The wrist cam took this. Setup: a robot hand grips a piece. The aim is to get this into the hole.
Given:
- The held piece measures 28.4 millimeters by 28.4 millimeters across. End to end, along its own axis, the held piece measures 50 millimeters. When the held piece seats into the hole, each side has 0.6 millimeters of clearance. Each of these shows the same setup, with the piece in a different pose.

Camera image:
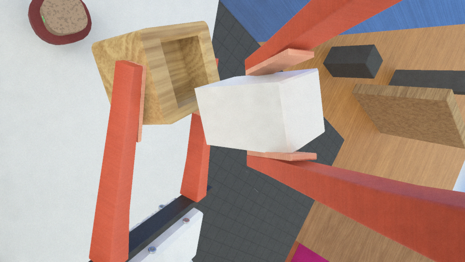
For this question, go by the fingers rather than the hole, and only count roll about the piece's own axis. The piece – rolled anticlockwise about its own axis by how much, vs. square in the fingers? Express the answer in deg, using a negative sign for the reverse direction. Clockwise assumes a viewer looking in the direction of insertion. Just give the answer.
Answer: 18.3
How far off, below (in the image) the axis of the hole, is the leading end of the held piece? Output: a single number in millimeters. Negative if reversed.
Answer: 22.8
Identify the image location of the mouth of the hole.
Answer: (190, 67)

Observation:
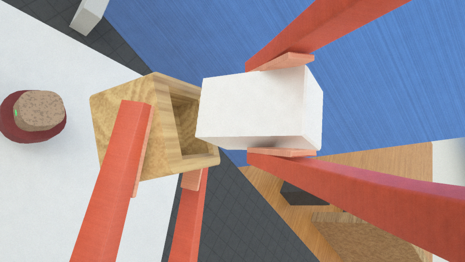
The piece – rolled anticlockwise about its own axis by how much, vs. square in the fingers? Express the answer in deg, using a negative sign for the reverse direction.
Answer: -14.4
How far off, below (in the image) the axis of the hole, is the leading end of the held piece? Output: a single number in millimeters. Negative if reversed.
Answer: -1.0
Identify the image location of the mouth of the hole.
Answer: (193, 123)
